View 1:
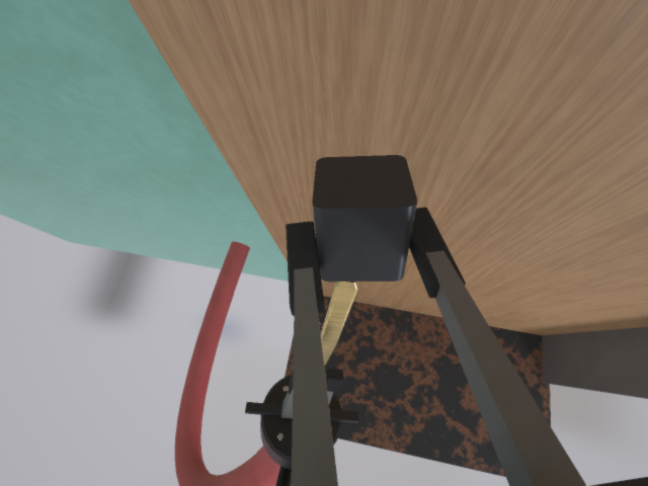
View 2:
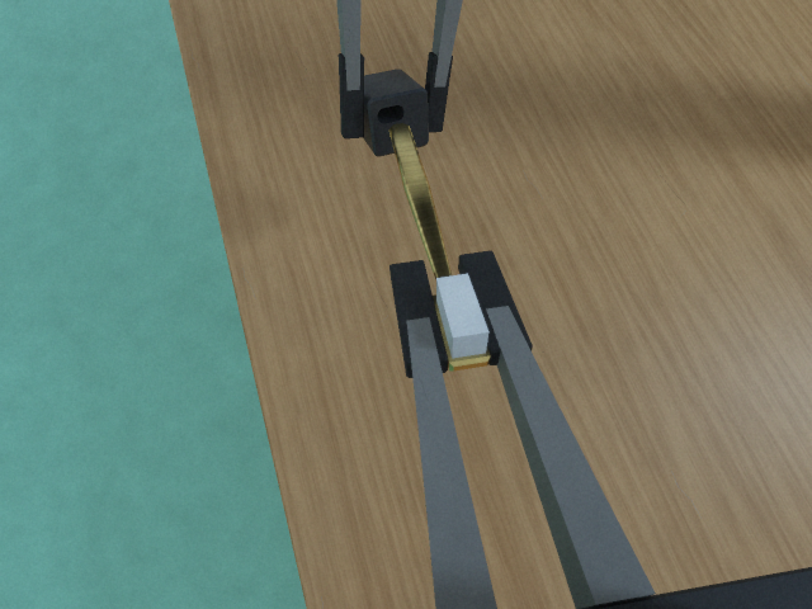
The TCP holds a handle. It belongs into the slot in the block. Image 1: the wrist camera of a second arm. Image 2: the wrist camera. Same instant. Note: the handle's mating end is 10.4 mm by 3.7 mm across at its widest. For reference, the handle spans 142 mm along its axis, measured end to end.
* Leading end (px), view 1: [349, 279]
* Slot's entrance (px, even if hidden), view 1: [348, 265]
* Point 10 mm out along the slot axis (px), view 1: [349, 281]
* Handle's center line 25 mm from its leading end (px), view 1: [338, 310]
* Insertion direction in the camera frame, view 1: [-0.06, -0.71, -0.70]
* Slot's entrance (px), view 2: [390, 114]
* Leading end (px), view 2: [398, 125]
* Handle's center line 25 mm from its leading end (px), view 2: [405, 150]
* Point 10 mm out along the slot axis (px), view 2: [397, 121]
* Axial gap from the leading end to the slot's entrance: 11.2 mm
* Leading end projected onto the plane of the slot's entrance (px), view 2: [391, 117]
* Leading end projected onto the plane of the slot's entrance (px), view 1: [348, 262]
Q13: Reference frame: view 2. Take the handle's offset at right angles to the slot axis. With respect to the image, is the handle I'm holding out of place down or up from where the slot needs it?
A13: down
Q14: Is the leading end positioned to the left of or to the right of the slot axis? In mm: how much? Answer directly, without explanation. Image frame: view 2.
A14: Right, 0.1 mm
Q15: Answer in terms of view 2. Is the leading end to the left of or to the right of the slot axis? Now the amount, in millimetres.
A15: Right, 0.1 mm
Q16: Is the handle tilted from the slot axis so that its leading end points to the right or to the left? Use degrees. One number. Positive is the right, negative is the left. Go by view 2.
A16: +11
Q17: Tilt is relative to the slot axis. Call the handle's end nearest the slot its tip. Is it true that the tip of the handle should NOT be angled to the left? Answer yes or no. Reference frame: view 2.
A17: no
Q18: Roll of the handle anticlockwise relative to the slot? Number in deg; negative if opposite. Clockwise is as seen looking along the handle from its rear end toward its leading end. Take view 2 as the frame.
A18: 0
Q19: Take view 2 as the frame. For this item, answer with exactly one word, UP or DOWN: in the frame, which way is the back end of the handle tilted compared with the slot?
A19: DOWN
